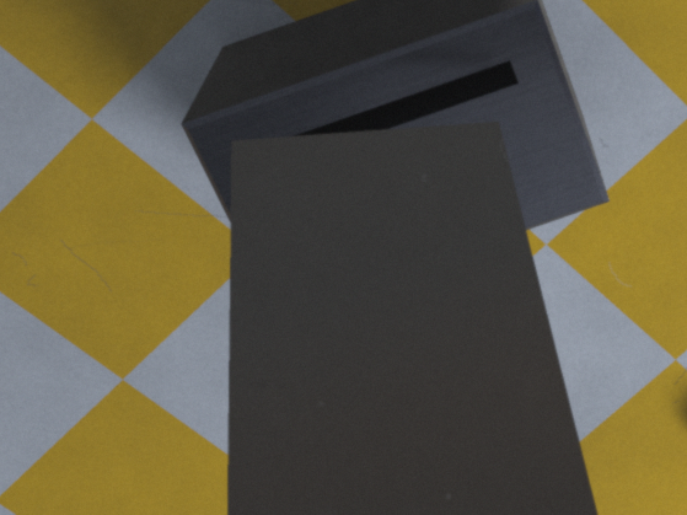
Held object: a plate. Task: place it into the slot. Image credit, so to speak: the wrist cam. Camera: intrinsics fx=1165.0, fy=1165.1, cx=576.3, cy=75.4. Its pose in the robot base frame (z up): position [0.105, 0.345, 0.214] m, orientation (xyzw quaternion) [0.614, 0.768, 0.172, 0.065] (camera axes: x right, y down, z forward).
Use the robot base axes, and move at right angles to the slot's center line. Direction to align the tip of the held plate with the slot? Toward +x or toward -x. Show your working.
Move to the right ≈ 4.1 mm, along [-0.08, 1.00, 0.00]
Move away from the viewer ≈ 2.7 mm, along [1.00, 0.08, 0.00]
x: 4.1 × -0.08 + 2.7 × 1.0 = 2.4 mm
Answer: +x

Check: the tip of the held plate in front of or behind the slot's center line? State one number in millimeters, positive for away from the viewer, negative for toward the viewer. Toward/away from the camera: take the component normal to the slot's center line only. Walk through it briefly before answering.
Tip at [368, 137], slot at [399, 112]
Gap along the axis ≈ 17.7 mm
Pushed straight in, it lands at [374, 93]
Its miss has a component of 15.7 px toward the viewer
Scale that way ≈ 5.84 px/mm
Offset = 15.7 / 5.84 = 2.7 mm
Answer: -2.7

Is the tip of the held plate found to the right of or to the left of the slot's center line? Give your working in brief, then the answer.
Tip at [368, 137], slot at [399, 112]
Gap along the axis ≈ 17.7 mm
Pushed straight in, it lands at [374, 93]
Its miss has a component of 26.1 px to the left
Scale that way ≈ 6.35 px/mm
Offset = 26.1 / 6.35 = 4.1 mm
Answer: left

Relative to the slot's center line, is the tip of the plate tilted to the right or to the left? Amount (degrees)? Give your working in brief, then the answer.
Tip at [368, 137]
50 mm back along its center line: [404, 432]
If it were straight, that would be at [341, 325]
The difference has a component of 75.3 px to the right
At about 9.32 px/mm, that's 75.3 / 9.32 = 8.1 mm
Its tail end leans asin(8.1 / 50) = 9° that way, so its tip points to the left
Answer: 9° left

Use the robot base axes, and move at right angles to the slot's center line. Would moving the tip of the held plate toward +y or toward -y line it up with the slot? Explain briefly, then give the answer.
Move to the right ≈ 4.1 mm, along [-0.08, 1.00, 0.00]
Move away from the viewer ≈ 2.7 mm, along [1.00, 0.08, 0.00]
y: 4.1 × 1.0 + 2.7 × 0.08 = 4.3 mm
Answer: +y

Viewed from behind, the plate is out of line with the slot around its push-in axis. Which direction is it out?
Clockwise

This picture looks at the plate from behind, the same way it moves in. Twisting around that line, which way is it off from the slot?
Clockwise.

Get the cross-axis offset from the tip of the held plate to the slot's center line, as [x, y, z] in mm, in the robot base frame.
[2.3, 4.3, 0.0]

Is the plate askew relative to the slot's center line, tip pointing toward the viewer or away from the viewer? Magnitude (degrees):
18° toward

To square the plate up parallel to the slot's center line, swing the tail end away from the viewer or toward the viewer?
toward

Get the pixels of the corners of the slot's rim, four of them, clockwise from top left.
[278, 140], [510, 60], [518, 83], [289, 163]

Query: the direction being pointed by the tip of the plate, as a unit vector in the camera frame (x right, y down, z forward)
[-0.22, -0.62, 0.75]
